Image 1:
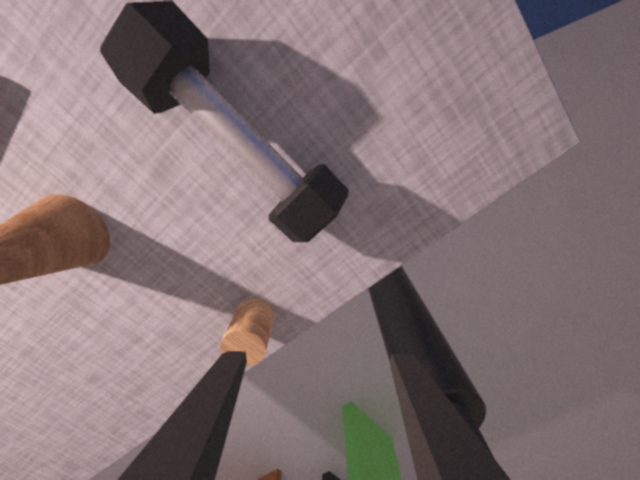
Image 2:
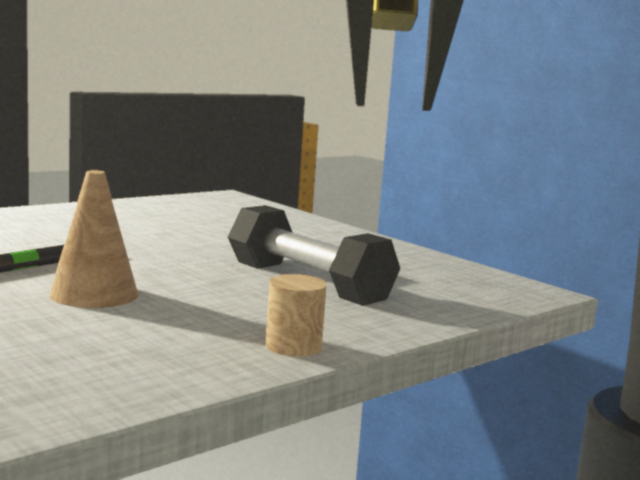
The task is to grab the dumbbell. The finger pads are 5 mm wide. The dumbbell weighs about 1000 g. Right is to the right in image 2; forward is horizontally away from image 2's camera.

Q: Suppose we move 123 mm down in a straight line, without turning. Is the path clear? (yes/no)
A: no
